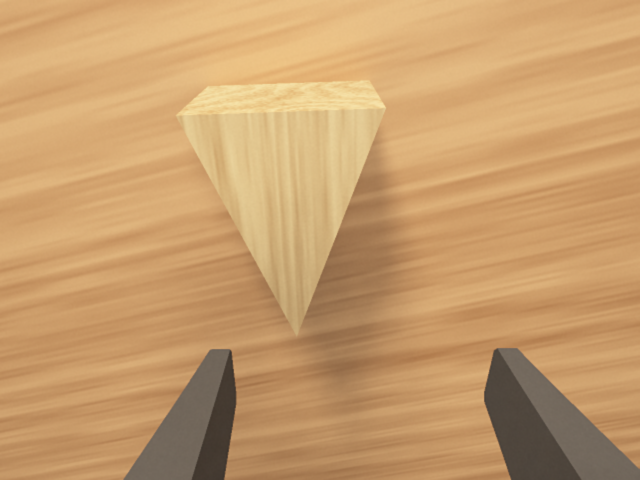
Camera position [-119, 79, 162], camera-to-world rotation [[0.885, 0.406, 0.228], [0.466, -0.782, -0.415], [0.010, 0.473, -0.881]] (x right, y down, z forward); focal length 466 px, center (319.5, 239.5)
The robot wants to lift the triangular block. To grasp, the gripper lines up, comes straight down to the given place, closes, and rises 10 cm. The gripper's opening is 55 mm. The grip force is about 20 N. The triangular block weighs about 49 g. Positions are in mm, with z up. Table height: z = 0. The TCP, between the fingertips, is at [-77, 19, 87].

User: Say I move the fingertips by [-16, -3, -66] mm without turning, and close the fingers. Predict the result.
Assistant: It's held firmly, and lifts cleanly.

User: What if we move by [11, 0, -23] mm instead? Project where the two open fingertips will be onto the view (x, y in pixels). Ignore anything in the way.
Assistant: [287, 325] and [494, 324]

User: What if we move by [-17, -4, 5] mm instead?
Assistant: [146, 373] and [419, 371]

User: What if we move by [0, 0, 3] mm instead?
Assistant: [231, 386] and [493, 385]

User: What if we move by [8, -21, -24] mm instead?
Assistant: [243, 370] and [436, 369]

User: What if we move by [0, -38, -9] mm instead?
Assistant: [184, 441] and [390, 439]

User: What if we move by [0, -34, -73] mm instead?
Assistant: [228, 294] and [371, 293]
